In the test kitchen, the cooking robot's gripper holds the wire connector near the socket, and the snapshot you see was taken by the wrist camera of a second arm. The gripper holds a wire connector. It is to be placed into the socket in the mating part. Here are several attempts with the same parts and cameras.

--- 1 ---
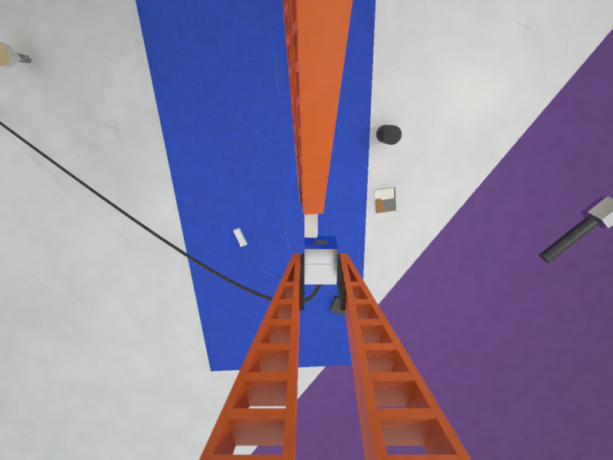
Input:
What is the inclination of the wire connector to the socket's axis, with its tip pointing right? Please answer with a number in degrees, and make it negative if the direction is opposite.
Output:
-0.1

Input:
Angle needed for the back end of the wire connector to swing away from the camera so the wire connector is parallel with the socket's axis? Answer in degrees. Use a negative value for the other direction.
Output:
1.8

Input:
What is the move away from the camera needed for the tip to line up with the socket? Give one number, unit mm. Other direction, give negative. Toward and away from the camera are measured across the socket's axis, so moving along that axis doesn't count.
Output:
1

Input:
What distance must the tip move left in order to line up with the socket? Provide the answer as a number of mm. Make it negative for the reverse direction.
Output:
-6
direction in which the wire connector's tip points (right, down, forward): [0.00, 0.90, 0.43]

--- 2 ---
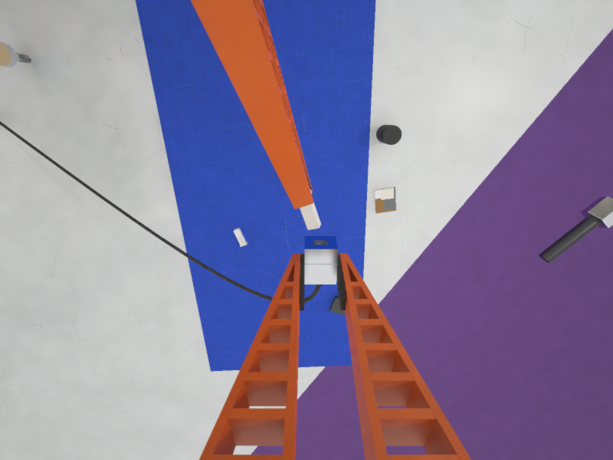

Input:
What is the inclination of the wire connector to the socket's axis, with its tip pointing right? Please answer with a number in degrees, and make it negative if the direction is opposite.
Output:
18.1

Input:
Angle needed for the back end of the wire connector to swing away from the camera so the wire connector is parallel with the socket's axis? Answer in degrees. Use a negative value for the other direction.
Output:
3.4

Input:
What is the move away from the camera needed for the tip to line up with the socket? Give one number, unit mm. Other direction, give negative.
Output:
1

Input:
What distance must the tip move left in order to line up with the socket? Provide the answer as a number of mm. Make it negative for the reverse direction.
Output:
-4
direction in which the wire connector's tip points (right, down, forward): [0.31, 0.85, 0.42]

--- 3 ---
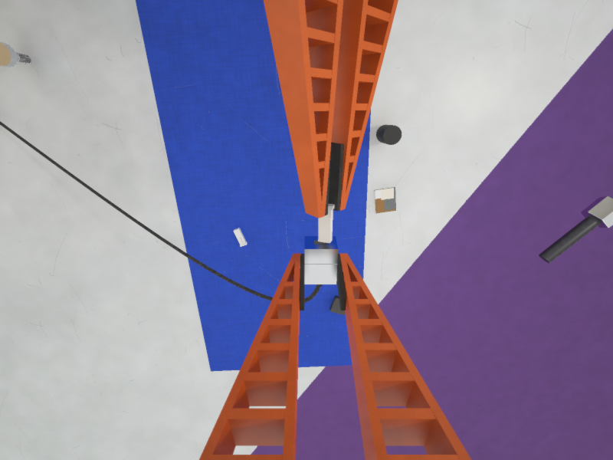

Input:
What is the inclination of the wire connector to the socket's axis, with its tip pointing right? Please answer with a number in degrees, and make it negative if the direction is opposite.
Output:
0.2

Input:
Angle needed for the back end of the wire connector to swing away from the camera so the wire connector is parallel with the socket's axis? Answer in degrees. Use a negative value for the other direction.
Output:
-5.5

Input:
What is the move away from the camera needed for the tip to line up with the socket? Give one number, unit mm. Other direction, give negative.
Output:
2

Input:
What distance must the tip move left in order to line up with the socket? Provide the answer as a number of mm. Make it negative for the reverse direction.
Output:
3
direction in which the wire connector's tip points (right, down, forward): [0.00, 0.95, 0.32]

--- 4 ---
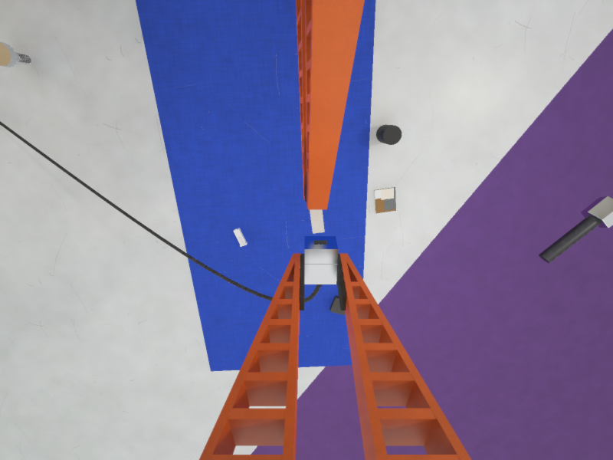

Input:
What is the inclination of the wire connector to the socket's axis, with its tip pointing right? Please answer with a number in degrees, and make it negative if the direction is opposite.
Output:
6.6

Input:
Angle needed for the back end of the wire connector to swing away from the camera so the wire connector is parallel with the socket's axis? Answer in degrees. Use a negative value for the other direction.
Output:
6.6

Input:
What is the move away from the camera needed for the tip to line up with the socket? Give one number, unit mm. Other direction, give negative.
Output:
-5

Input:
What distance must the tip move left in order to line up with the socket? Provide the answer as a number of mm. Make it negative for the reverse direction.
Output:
-1
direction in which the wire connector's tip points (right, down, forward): [0.12, 0.86, 0.50]
